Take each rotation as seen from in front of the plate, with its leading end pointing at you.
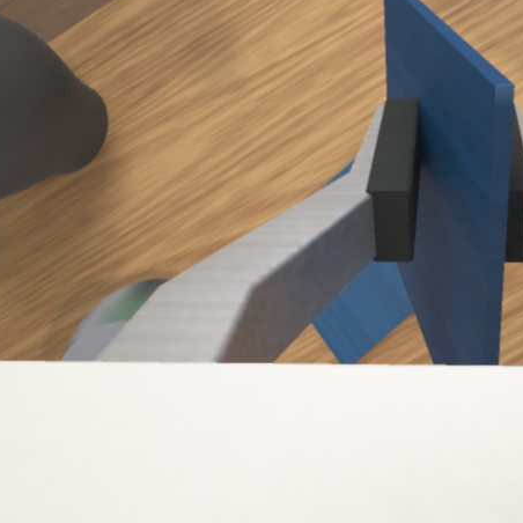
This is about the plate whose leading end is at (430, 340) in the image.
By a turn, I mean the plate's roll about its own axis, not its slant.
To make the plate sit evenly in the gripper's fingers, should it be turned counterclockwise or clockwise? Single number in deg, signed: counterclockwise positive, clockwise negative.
17

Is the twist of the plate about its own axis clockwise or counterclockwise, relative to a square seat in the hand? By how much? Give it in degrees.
clockwise, 17°
